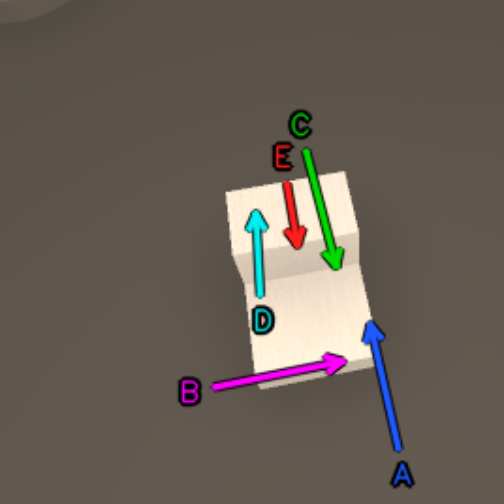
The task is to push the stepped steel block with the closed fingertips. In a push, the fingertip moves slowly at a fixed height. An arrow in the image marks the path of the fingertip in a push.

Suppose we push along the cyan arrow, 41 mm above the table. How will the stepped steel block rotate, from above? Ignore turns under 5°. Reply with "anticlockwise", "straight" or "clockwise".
clockwise
